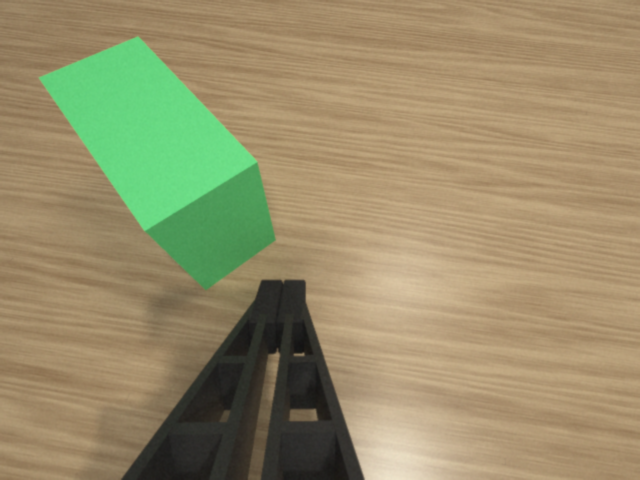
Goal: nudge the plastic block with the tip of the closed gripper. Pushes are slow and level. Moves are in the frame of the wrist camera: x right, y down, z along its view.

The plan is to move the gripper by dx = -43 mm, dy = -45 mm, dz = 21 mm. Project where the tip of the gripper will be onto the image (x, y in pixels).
(187, 177)

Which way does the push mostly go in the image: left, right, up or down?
up

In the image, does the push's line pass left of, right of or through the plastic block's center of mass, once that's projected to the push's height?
Through it

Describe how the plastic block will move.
It slides along with almost no turn.

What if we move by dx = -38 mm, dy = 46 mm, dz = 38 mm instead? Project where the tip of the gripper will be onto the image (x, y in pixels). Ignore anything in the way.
(213, 375)

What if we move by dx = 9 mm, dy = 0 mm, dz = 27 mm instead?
(312, 283)
